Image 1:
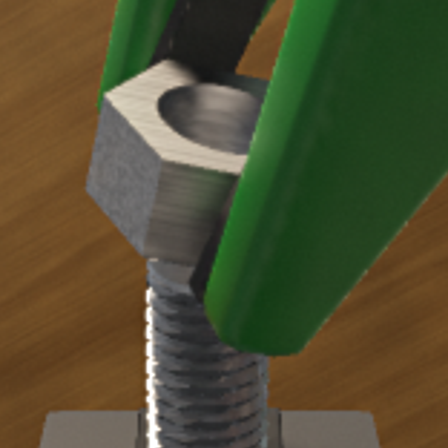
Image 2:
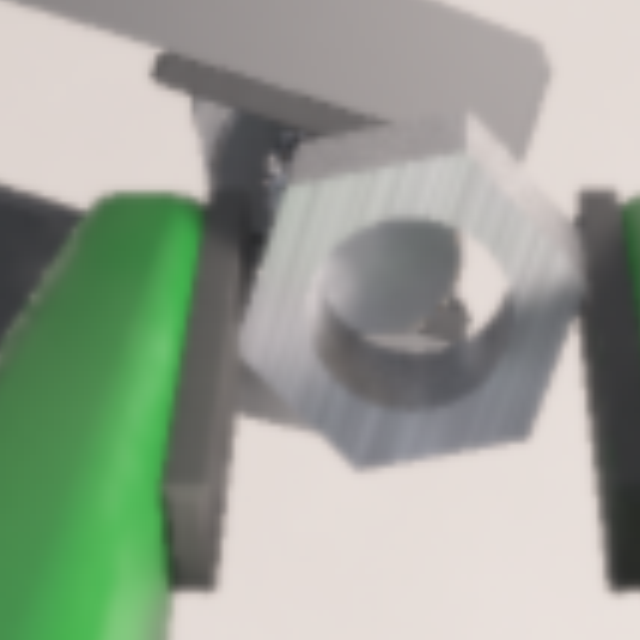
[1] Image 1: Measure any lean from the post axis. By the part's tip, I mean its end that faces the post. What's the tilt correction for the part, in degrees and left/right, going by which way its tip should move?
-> 12.4° right
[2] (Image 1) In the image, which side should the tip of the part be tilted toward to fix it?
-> Right
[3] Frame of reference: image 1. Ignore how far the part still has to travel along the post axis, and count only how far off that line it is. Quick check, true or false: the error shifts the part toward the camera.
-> False
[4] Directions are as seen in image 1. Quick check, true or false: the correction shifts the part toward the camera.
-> True
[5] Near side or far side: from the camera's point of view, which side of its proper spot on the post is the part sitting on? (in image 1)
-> Far side
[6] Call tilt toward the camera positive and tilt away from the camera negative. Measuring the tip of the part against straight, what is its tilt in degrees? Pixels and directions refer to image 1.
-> -4.5°
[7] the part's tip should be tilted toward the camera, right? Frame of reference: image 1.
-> yes
